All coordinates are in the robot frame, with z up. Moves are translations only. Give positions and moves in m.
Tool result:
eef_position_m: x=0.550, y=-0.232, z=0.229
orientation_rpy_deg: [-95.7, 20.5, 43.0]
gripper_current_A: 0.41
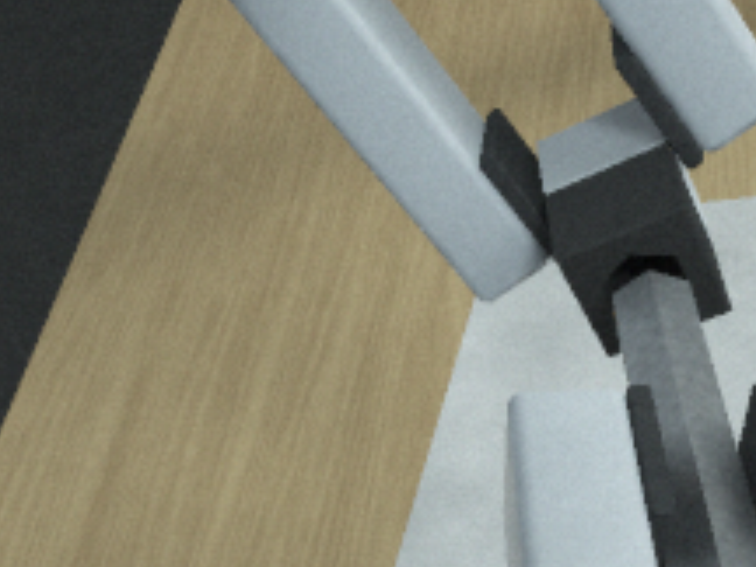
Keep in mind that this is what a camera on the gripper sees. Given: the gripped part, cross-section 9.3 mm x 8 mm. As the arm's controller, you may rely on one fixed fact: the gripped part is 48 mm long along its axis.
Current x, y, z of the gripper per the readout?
x=0.550, y=-0.232, z=0.229

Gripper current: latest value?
0.41 A
